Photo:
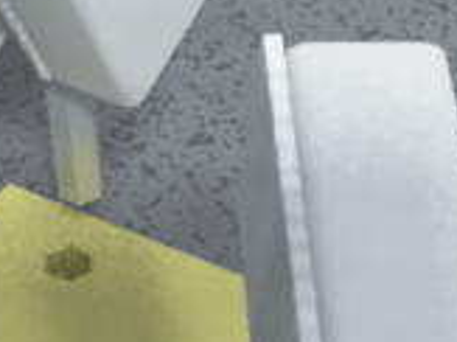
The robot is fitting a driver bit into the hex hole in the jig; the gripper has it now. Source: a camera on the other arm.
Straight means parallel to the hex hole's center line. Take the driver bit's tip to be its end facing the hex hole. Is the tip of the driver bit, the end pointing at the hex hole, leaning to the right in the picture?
Yes
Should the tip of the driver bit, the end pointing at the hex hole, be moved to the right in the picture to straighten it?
No
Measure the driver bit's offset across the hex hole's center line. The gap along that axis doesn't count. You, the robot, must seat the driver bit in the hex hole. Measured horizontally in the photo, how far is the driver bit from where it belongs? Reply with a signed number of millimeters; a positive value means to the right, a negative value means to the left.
+2 mm
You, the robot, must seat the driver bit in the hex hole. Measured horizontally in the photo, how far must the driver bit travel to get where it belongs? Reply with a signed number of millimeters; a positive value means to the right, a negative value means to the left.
-2 mm
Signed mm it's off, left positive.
-2 mm
